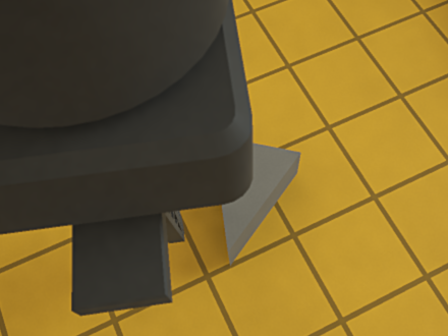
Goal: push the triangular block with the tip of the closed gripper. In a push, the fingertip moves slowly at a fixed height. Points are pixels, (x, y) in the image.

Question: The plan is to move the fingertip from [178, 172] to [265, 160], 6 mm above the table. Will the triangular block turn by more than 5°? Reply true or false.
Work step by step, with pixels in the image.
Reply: In the image, it goes mostly right.
The center of mass is at [247, 187].
The push's line passes above the center of mass.
Pushing right, above the center of mass, turns it clockwise.
Answer: true
